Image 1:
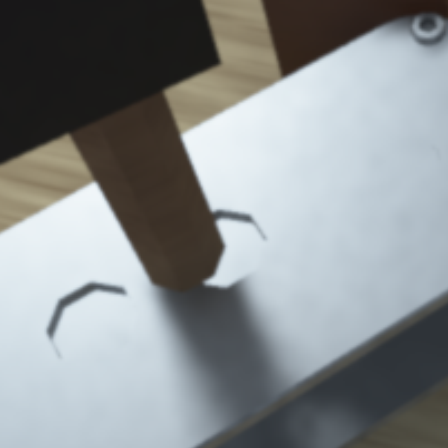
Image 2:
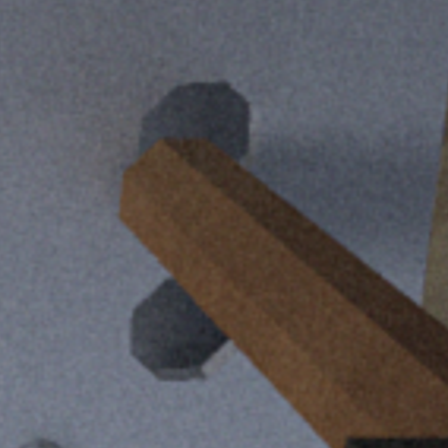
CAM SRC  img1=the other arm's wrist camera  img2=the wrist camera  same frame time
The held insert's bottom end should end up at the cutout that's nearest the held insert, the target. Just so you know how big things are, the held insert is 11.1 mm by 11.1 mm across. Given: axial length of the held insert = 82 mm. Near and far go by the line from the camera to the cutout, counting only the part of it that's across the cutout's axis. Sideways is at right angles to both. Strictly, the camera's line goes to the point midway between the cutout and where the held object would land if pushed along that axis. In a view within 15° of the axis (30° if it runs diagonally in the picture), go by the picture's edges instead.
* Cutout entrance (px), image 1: [222, 247]
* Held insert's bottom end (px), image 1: [182, 252]
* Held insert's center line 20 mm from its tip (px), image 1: [152, 189]
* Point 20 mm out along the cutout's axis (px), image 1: [192, 173]
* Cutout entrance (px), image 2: [199, 141]
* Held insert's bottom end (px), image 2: [176, 193]
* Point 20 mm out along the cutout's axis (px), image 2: [268, 211]
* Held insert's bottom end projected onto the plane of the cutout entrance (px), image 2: [174, 191]
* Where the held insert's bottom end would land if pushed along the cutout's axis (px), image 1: [183, 254]
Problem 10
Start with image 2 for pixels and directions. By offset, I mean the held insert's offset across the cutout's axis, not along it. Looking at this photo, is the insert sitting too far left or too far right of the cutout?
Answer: It's sitting too far left.
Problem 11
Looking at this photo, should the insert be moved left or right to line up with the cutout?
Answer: It should be moved right.
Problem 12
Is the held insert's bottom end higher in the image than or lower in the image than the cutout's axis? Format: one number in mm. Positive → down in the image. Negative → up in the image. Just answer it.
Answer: 5.1
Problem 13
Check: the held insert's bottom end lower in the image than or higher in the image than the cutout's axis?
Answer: Lower
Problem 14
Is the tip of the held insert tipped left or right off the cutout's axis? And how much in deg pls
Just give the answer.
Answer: 5° left
